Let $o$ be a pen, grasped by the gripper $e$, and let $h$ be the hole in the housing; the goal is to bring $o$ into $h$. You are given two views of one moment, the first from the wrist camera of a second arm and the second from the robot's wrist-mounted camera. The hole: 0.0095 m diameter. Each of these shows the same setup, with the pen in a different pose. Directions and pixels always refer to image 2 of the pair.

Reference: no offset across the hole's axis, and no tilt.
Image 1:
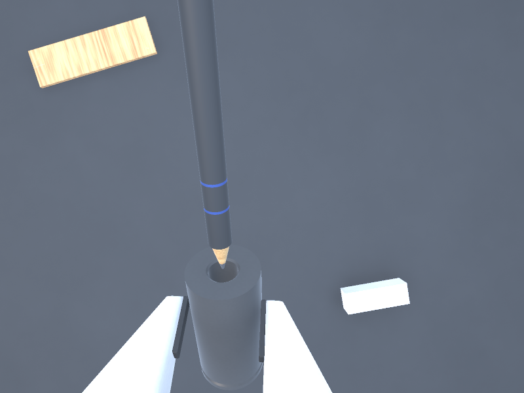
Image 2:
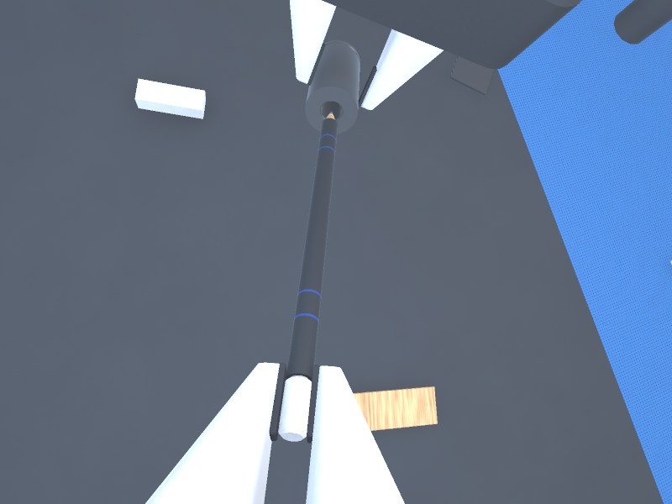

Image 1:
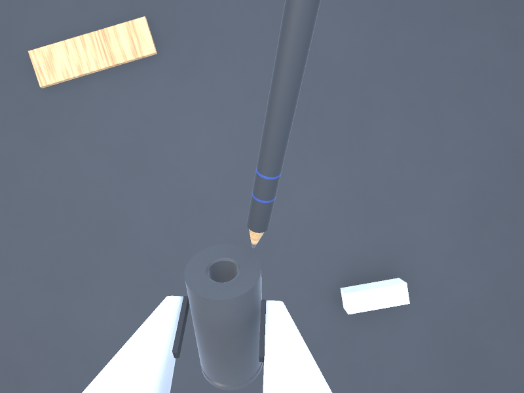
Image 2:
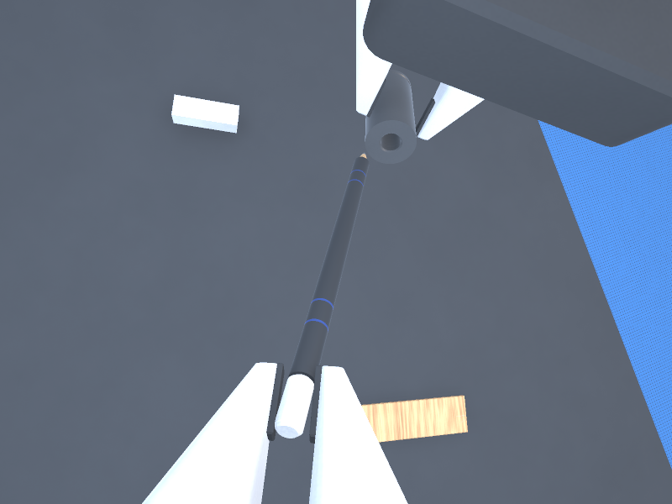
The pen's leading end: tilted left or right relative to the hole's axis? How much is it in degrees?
6° right
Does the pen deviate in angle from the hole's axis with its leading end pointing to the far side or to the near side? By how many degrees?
10° to the far side
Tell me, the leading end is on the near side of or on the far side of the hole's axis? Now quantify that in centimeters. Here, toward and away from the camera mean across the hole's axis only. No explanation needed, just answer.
0.5 cm to the far side
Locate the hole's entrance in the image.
[390, 142]

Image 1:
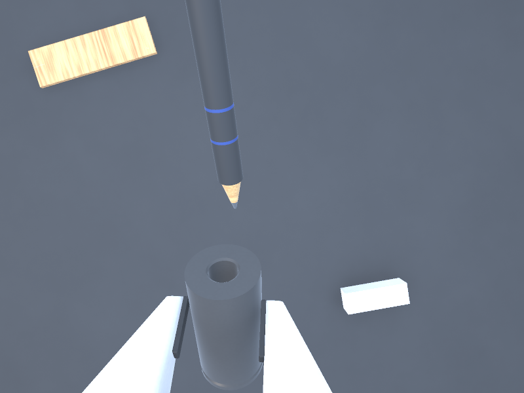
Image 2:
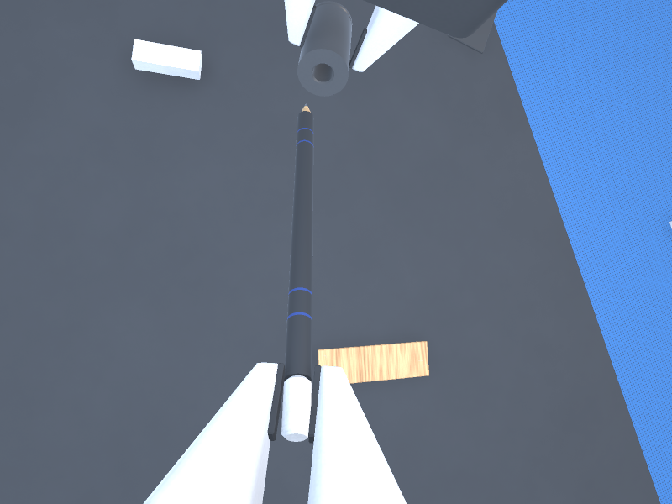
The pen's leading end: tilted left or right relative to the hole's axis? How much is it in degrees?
4° left
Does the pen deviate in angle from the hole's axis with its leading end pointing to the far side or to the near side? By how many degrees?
4° to the far side
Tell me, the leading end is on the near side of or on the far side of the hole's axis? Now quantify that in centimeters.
0.5 cm to the far side
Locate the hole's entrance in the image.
[322, 73]
